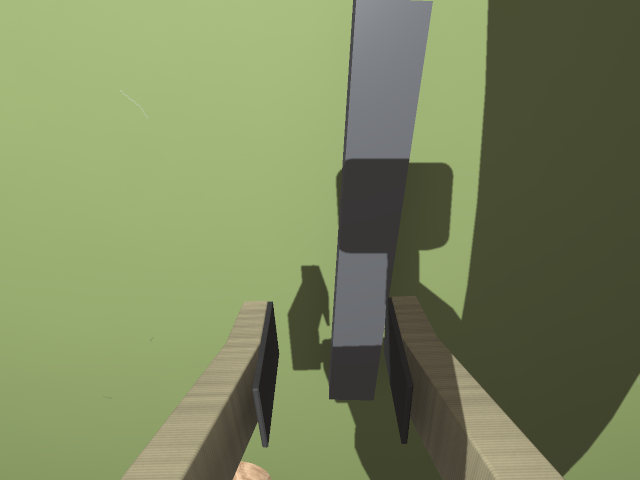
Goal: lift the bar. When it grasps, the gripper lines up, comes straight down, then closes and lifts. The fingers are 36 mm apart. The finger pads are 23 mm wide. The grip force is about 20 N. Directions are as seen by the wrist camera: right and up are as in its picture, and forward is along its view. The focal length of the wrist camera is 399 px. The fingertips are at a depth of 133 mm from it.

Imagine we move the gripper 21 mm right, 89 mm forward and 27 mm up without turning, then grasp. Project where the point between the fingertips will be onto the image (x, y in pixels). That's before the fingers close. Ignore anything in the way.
[363, 242]

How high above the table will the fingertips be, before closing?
4 mm

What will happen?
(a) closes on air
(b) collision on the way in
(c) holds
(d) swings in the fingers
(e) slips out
c
